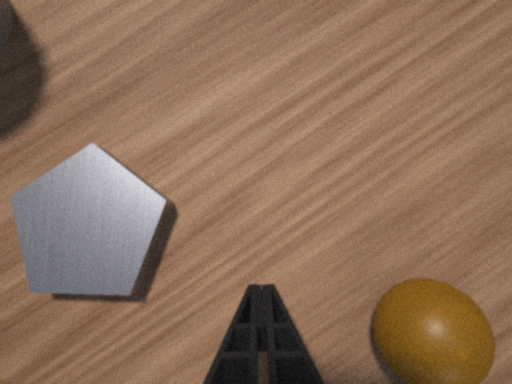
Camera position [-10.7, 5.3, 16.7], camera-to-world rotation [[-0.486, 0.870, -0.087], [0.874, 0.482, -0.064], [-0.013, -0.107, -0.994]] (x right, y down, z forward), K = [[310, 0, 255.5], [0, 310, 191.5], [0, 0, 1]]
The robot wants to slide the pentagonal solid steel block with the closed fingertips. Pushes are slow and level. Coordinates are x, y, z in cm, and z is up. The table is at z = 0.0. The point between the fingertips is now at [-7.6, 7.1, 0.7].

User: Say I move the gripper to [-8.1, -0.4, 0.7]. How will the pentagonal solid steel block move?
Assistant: It slides, and turns counterclockwise by about 15° (seen from above).

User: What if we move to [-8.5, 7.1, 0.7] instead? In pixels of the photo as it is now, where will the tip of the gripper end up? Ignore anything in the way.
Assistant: [270, 280]

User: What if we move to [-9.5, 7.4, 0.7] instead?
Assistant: [284, 265]

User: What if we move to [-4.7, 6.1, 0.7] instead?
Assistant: [215, 338]

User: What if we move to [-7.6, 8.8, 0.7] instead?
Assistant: [290, 313]
